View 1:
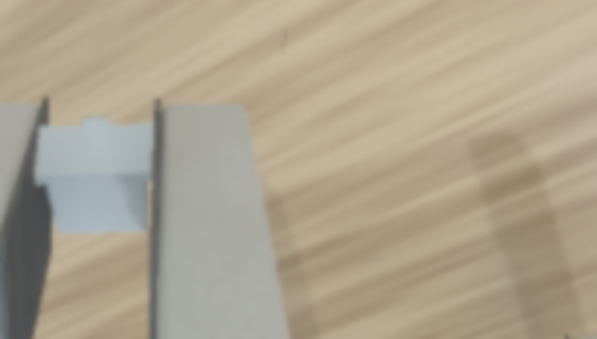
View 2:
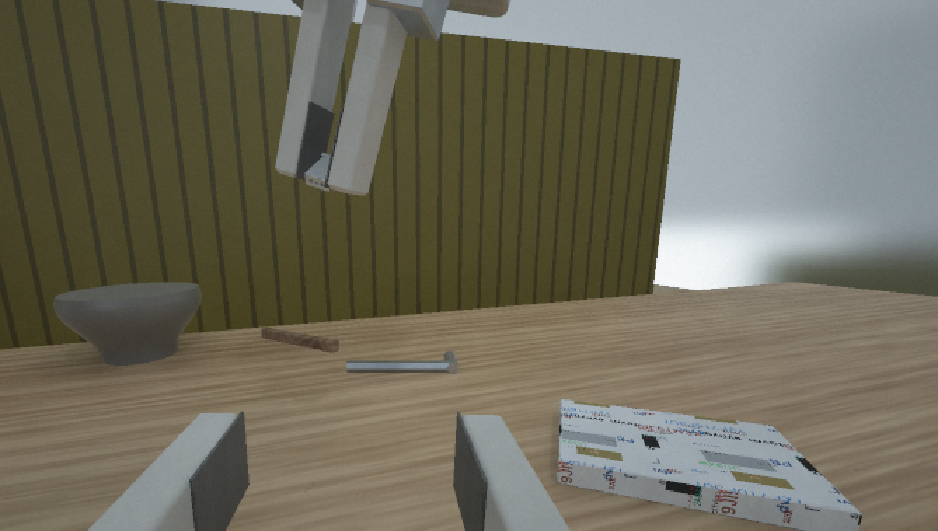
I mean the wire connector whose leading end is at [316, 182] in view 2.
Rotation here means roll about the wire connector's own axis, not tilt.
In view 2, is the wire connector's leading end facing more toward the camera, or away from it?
toward

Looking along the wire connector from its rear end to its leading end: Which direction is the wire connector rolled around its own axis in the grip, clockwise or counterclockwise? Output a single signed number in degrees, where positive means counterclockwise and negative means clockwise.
2.1

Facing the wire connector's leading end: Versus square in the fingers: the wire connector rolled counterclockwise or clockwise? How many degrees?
2.1 deg clockwise
